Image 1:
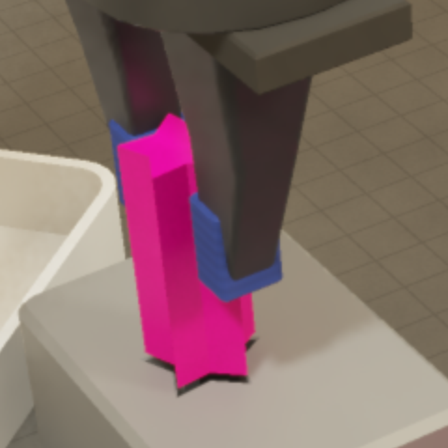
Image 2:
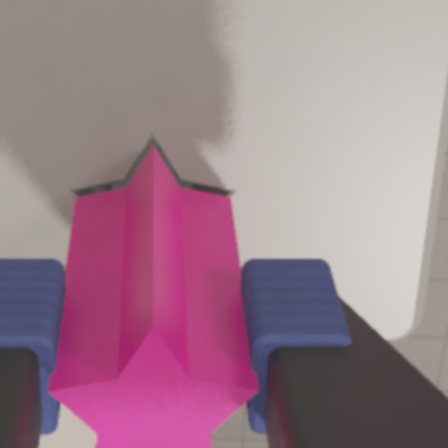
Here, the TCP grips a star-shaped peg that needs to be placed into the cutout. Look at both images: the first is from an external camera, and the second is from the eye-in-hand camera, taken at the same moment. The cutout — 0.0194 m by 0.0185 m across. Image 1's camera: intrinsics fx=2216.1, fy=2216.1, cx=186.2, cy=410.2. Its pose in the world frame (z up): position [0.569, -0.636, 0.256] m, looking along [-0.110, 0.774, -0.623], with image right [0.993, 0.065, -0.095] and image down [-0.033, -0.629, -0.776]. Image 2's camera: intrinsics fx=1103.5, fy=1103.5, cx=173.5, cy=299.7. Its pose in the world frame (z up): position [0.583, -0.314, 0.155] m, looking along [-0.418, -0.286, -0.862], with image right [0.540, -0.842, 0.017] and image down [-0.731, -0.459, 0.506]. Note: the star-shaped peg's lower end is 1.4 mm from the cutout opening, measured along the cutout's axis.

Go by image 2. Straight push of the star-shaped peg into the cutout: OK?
Yes. It's lined up and straight, so guide it straight in.
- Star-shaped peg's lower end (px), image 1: (203, 353)
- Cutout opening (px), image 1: (204, 359)
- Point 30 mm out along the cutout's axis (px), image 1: (186, 209)
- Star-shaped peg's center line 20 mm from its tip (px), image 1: (192, 254)
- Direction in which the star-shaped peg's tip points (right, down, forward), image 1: [0.09, 0.78, 0.62]
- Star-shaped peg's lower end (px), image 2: (153, 220)
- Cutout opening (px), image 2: (152, 215)
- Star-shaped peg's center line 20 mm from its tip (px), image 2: (153, 303)
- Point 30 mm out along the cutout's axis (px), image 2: (152, 347)
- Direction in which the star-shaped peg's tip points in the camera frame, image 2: [-0.02, -0.51, 0.86]
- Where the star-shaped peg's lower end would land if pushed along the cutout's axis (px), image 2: (153, 215)
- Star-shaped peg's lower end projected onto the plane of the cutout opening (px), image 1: (204, 359)
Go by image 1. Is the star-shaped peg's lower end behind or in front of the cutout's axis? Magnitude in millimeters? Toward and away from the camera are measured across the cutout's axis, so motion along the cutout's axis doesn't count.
0.1 mm in front
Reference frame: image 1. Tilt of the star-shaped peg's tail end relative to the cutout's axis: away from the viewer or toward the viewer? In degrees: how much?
0°
